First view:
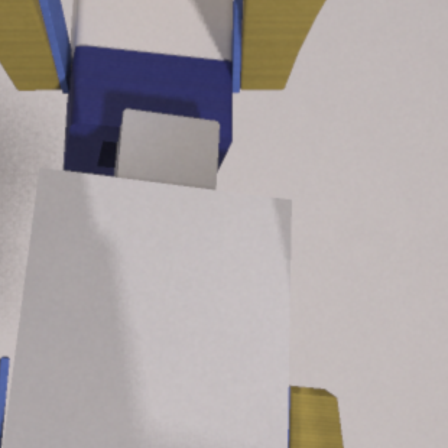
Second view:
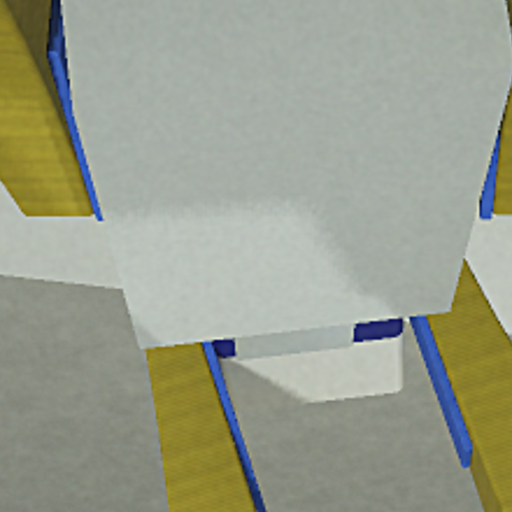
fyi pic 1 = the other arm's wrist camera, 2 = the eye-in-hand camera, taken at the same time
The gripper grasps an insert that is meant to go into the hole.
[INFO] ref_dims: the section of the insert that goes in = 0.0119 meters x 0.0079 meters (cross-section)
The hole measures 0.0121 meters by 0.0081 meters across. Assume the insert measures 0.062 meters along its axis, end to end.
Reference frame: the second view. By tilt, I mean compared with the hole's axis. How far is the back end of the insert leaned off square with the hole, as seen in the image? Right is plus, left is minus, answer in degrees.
3.1°
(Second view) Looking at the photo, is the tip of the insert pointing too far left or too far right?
It's pointing too far left.
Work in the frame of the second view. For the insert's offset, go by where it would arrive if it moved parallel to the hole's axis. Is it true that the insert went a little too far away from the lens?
No
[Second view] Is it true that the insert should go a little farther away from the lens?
Yes
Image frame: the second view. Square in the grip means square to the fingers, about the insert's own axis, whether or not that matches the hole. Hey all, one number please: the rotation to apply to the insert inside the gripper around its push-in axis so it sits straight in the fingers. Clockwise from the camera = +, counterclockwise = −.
8.2°
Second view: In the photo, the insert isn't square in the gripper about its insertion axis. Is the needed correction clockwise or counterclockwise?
Clockwise
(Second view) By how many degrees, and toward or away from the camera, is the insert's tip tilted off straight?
5.6 degrees, away from the camera.
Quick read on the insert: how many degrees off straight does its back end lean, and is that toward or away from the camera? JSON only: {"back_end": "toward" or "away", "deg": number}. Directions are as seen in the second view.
{"back_end": "toward", "deg": 5.6}
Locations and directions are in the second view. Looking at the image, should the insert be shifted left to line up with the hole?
No
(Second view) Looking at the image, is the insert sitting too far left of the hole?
Yes
